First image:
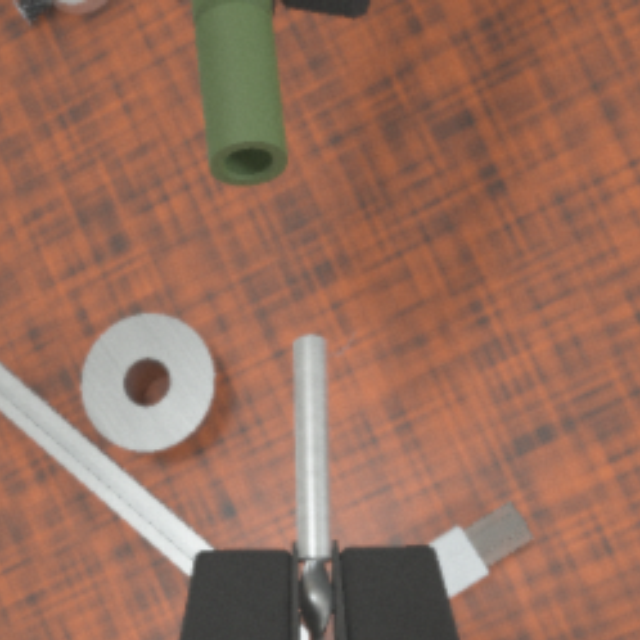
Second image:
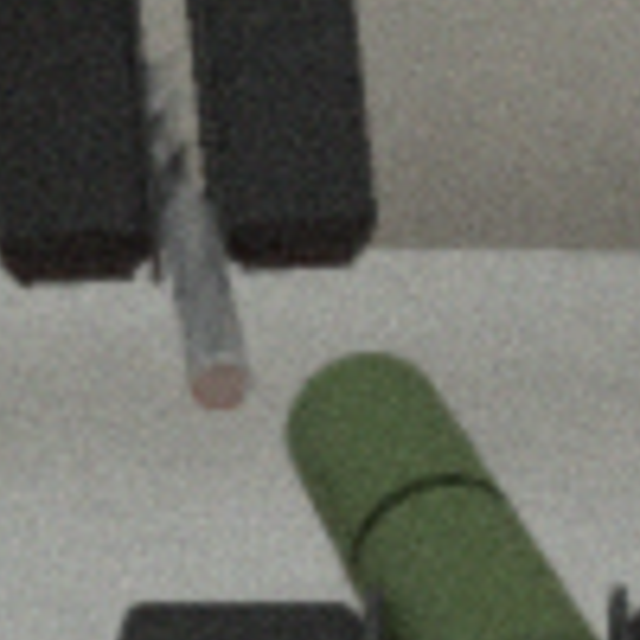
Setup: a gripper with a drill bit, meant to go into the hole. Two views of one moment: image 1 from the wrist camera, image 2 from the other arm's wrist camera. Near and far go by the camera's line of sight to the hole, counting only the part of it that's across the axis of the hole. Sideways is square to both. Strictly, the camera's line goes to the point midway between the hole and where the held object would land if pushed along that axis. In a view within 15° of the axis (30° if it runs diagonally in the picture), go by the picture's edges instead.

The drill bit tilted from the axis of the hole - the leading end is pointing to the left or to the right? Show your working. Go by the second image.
Leading end at (221, 385)
50 mm back along its center line: (168, 125)
If it were straight, that would be at (119, 160)
The difference has a component of 59.5 px to the right
At about 11.4 px/mm, that's 59.5 / 11.4 = 5.2 mm
Its back end leans asin(5.2 / 50) = 6° that way, so its leading end points to the left
Final answer: Left

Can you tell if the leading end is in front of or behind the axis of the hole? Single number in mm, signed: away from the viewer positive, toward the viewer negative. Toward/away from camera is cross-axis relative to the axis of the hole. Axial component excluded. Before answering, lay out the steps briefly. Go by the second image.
The second image: leading end at (221, 385), hole at (364, 427)
The first image: leading end at (310, 339), hole at (248, 164)
Let g be the gap along the axis, d the offset away from the second image's camera, and s the offset to the right in the second image
s ≈ -7.1 mm
In the second image it looks 7.4 mm out along the axis: 0.47 g - 0.88 d - 0.05 s = 7.4
In the first image it looks 20.8 mm out along the axis: 0.87 g + 0.46 d - 0.19 s = 20.8
Solving: g = 20.7 mm, d = 3.1 mm
Final answer: 3.1

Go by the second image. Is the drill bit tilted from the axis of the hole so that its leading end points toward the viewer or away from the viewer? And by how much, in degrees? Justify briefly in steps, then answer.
Leading end at (221, 385)
50 mm back along its center line: (168, 125)
If it were straight, that would be at (119, 160)
The difference has a component of 11.4 px toward the viewer
At about 11.22 px/mm, that's 11.4 / 11.22 = 1.0 mm
Its back end leans asin(1.0 / 50) = 1° that way, so its leading end points away from the viewer
Final answer: 1° away

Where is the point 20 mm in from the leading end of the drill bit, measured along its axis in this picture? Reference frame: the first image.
(313, 491)

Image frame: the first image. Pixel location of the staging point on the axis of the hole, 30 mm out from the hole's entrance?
(274, 401)

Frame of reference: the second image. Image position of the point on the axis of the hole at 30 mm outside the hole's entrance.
(268, 257)

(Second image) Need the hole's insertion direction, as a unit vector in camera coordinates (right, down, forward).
[0.27, 0.51, -0.82]

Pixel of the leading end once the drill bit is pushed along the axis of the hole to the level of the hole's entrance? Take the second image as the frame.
(281, 518)

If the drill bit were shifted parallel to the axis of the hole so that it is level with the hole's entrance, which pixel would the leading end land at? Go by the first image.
(292, 183)

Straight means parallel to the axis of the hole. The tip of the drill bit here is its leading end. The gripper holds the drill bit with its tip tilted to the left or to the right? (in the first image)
The tip is tilted to the right.

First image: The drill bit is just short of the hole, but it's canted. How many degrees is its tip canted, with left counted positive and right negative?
-5°
